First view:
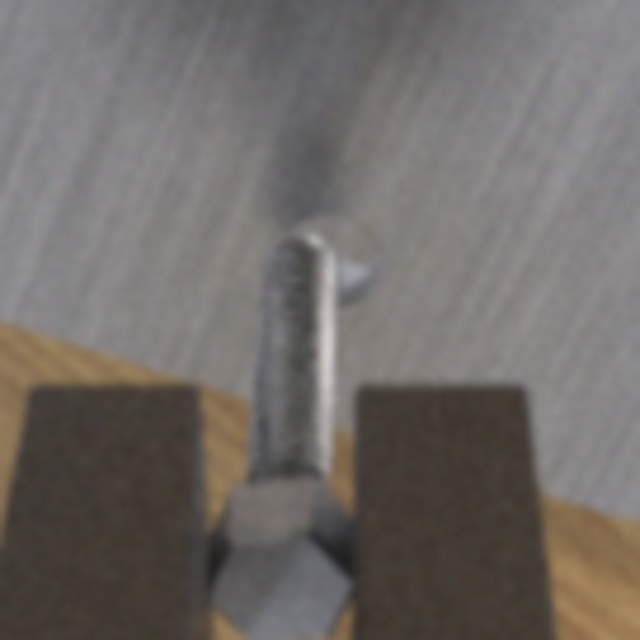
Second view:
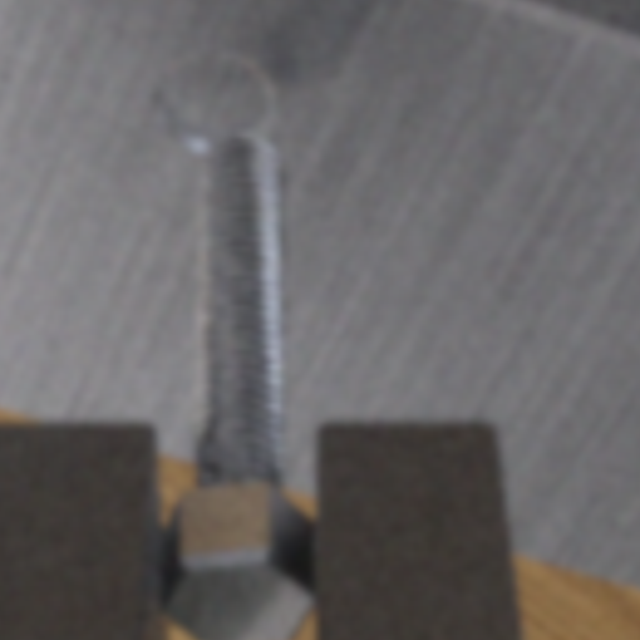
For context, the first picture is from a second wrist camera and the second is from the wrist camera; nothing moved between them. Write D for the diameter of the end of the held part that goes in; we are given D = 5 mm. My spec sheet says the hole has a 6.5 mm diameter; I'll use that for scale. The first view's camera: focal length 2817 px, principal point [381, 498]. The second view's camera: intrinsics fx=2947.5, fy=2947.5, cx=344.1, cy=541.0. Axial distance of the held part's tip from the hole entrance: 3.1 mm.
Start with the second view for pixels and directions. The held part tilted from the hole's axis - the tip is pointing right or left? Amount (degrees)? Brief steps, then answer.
Tip at [243, 162]
30 mm back along its center line: [238, 549]
If it were straight, that would be at [229, 527]
The difference has a component of 9.6 px right
At about 19.21 px/mm, that's 9.6 / 19.21 = 0.5 mm
Its rear end leans asin(0.5 / 30) = 1° that way, so its tip points left
=> 1° left
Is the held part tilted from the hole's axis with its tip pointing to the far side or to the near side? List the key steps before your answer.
If it were straight, the held part would be seen about 39° from end-on
It's seen about 42° from end-on
Its rear end leans 42 - 39 = 3° to the far side, so its tip points to the near side
=> near side
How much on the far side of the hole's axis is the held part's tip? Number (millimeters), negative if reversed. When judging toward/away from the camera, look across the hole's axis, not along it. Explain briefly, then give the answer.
The second view: tip at [243, 162], hole at [214, 103]
The first view: tip at [302, 266], hole at [331, 263]
Let g be the gap along the axis, d the offset away from the second view's camera, and s the offset to the right in the second view
s ≈ 1.9 mm
In the second view it looks 3.3 mm out along the axis: 0.61 g + 0.79 d - 0.01 s = 3.3
In the first view it looks 0.2 mm out along the axis: 0.57 g - 0.82 d - 0.03 s = 0.2
Solving: g = 3.1 mm, d = 1.8 mm
=> +1.8
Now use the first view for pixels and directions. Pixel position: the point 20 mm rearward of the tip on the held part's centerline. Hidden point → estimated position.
[290, 445]
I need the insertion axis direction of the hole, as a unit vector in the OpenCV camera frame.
[0.00, -0.63, 0.77]
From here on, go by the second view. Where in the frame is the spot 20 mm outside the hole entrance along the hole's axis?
[202, 330]
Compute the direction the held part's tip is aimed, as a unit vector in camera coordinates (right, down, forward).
[-0.01, -0.76, 0.65]
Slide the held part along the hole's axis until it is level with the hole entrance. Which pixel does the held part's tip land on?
[244, 129]
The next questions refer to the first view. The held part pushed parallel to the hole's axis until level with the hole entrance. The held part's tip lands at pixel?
[303, 238]
